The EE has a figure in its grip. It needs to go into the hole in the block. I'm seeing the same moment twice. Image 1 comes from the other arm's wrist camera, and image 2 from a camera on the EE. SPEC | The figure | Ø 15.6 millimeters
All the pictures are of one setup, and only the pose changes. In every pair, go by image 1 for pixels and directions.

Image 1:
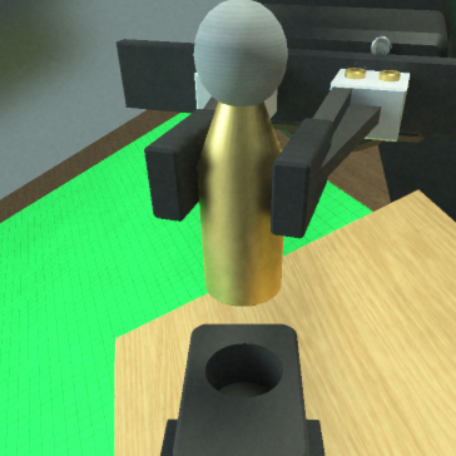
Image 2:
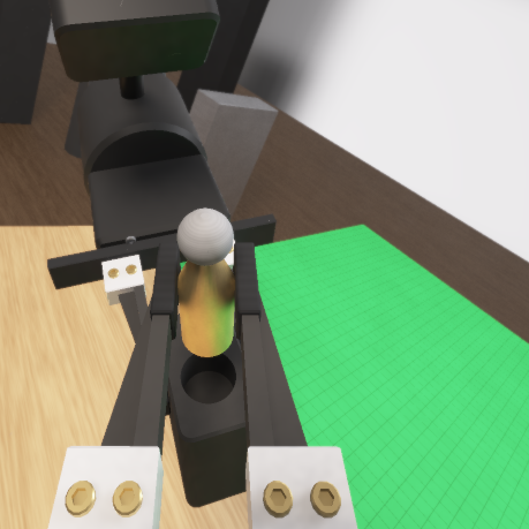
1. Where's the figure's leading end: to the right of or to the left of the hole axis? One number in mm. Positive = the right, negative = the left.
0

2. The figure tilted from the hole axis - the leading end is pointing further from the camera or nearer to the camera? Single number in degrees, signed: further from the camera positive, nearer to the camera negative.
0.0
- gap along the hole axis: 24 mm

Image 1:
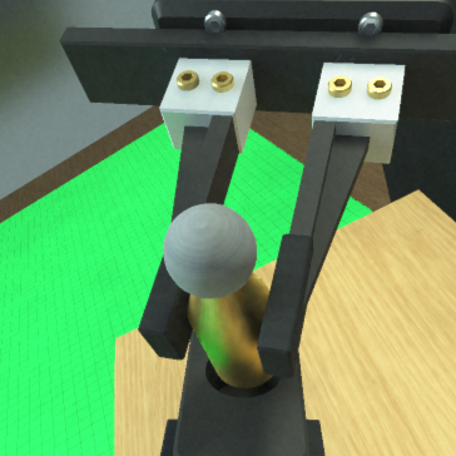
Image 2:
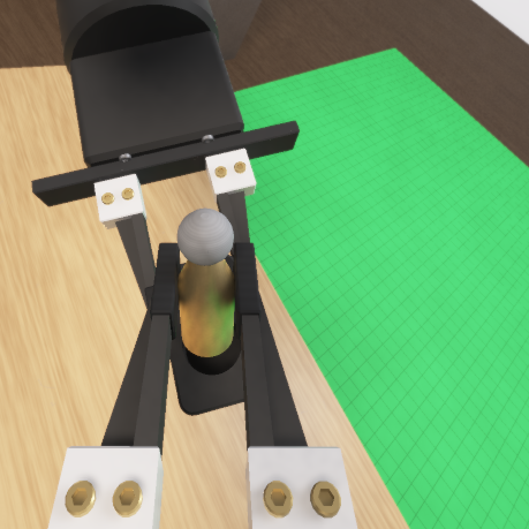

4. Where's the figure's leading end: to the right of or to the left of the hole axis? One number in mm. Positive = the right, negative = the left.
1

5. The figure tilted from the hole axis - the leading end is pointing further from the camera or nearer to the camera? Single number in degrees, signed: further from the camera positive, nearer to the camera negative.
24.8
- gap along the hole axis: 6 mm

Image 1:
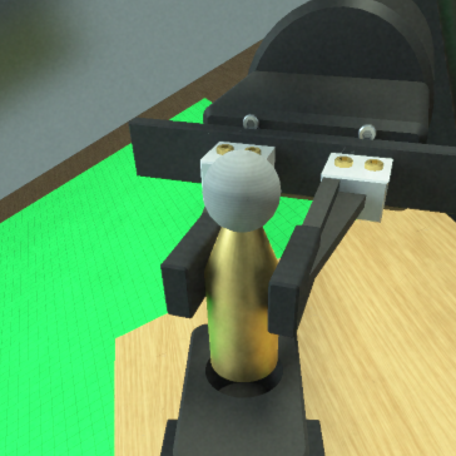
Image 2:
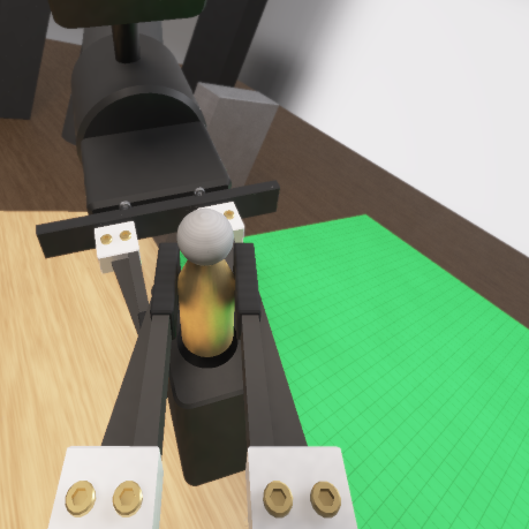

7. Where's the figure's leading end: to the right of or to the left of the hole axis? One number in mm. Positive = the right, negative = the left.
0

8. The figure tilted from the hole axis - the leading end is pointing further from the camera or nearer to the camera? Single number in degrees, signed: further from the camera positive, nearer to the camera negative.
0.2
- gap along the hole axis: 3 mm

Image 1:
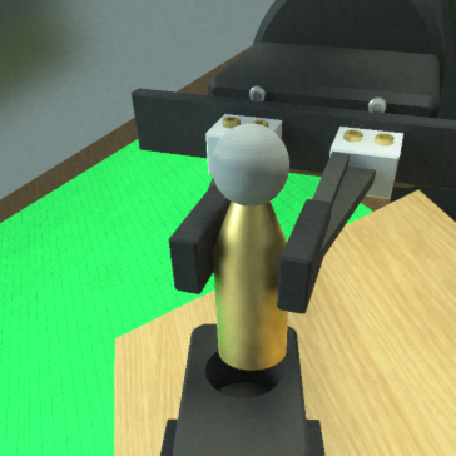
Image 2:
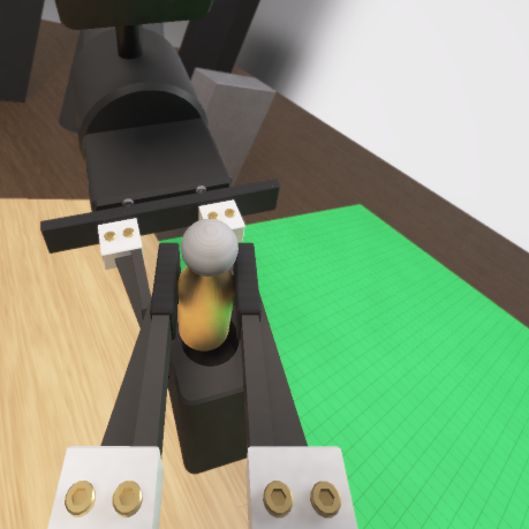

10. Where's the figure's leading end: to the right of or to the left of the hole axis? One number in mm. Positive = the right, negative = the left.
2

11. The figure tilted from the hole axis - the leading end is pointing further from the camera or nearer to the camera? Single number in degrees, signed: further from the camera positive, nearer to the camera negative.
-5.6
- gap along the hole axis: 6 mm
